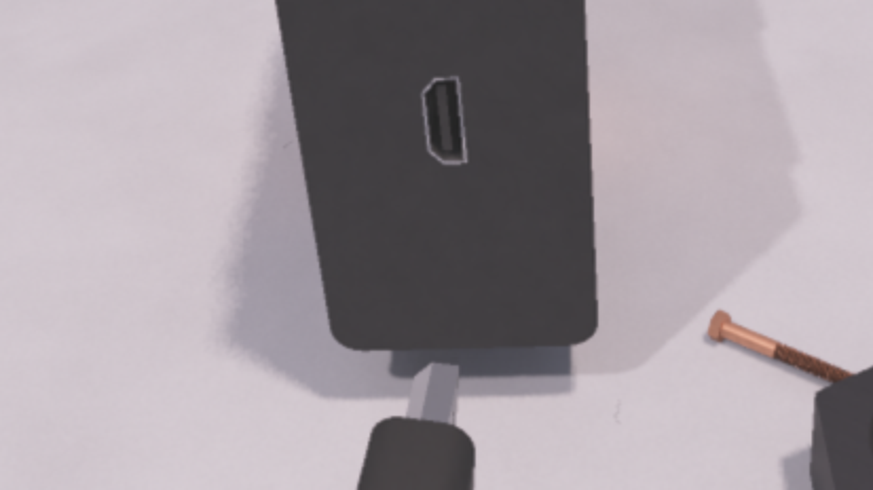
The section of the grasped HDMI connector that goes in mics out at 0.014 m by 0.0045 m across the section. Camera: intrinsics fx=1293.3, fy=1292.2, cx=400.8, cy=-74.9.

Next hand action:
Swing the grasped HDMI connector's back end 6° right and 5° farther from the camera, pivoting on its tip. Twist it 6° counterclockwise, as seen from its back end. Shift the grasped HDMI connector 0.9 mm left and 3.7 mm farther from the camera. Then slide it straight in.
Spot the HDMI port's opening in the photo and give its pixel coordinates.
[443, 121]
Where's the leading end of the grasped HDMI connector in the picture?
[435, 415]
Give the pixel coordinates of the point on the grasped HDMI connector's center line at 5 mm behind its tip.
[428, 451]
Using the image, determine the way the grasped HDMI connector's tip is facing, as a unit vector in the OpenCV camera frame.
[0.17, -0.37, 0.91]
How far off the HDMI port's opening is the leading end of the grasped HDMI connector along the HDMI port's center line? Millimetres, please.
55.6 mm
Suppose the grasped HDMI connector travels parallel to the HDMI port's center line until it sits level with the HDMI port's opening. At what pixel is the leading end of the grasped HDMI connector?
[451, 100]
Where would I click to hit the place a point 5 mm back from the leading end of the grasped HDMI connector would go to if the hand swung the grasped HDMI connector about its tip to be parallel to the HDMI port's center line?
[433, 455]
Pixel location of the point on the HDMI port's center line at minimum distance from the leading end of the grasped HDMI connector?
[425, 440]
